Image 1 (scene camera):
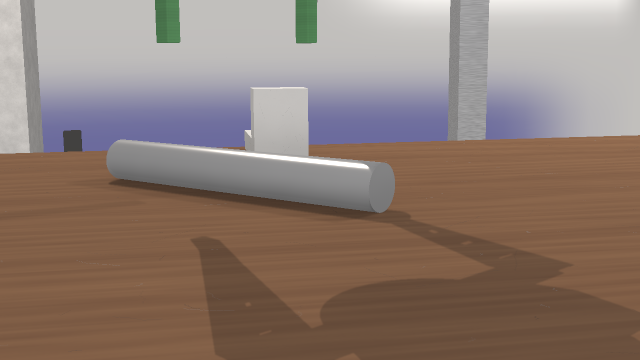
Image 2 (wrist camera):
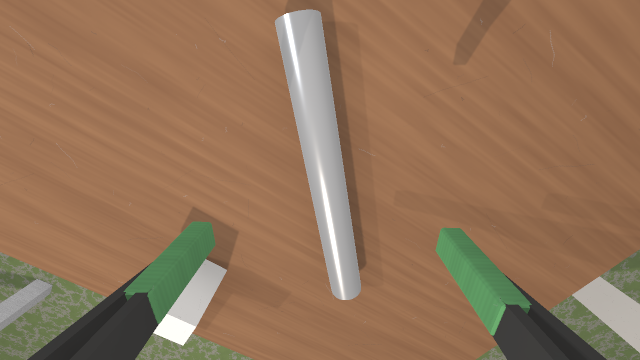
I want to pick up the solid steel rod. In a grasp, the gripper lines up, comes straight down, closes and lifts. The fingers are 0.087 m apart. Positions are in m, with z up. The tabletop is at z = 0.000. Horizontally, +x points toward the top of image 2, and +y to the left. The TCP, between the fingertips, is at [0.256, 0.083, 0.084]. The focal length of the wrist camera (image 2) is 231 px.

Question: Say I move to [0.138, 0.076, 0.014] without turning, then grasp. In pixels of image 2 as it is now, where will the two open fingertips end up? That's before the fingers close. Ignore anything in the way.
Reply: [282, 301] and [383, 304]

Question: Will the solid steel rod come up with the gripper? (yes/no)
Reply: no

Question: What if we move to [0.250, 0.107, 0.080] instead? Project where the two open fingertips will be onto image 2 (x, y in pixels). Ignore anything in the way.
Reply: [165, 239] and [372, 244]

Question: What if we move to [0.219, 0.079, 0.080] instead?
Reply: [240, 294] and [428, 300]
